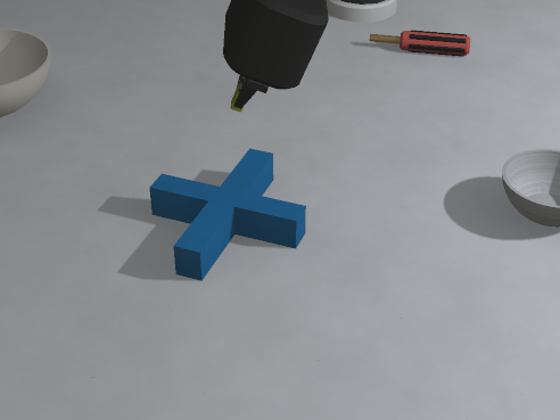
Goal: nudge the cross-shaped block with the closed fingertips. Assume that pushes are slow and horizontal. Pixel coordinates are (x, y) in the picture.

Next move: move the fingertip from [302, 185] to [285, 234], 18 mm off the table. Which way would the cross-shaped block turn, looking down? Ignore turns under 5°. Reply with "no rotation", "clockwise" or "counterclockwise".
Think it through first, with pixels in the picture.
In the picture, it goes mostly down.
The center of mass is at [227, 210].
The push's line passes right of the center of mass.
Pushing down, right of the center of mass, turns it clockwise.
Answer: clockwise
